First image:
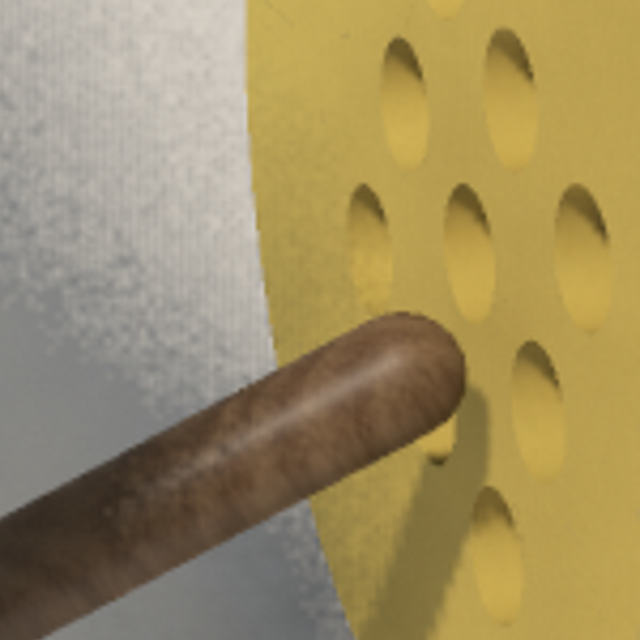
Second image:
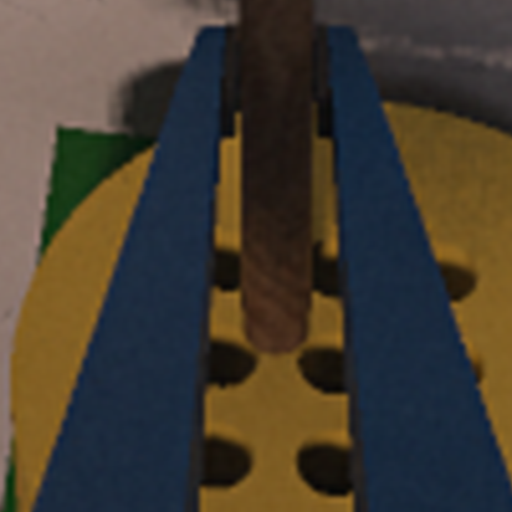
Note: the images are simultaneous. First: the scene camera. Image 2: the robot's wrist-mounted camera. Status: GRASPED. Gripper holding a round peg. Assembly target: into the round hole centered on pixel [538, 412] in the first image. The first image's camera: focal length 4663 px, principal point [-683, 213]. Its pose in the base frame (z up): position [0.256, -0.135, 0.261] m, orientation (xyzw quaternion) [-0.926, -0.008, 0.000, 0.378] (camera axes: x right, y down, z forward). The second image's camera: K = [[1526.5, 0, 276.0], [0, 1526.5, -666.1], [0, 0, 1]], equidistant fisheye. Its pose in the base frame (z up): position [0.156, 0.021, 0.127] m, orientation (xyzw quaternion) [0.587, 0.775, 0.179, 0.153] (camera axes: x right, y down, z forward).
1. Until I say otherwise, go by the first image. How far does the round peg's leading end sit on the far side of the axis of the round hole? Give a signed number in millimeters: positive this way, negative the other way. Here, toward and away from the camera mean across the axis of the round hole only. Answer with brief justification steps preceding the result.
The first image: tip at [458, 345], round hole at [538, 412]
The second image: tip at [276, 348], round hole at [220, 355]
Let g be the gap along the axis, d the offset away from the first image's camera, and s the offset downward in the first image
s ≈ -4.7 mm
In the first image it looks 4.3 mm out along the axis: 0.94 g + 0.35 d = 4.3
In the second image it looks 2.3 mm out along the axis: 0.42 g + 0.77 d + 0.49 s = 2.3
Solving: g = 2.9 mm, d = 4.4 mm
=> 4.4
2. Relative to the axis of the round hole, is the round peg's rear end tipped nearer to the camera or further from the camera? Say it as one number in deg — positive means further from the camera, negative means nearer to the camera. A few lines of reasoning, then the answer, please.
If it were straight, the round peg would be seen about 71° from end-on
It's seen about 88° from end-on
Its rear end leans 88 - 71 = 17° further from the camera, so its tip points nearer to the camera
=> 17
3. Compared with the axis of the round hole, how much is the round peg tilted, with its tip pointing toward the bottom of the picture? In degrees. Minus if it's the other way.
-22
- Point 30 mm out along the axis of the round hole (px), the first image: [67, 461]
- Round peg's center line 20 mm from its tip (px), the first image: [175, 495]
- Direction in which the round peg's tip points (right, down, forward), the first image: [0.86, -0.48, -0.16]
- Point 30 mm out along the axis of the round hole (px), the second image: [245, 245]
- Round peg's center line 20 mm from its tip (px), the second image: [276, 216]
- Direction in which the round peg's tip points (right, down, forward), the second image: [0.00, 1.00, 0.00]
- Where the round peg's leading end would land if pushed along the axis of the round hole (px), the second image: [273, 358]
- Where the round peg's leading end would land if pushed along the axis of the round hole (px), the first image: [505, 340]
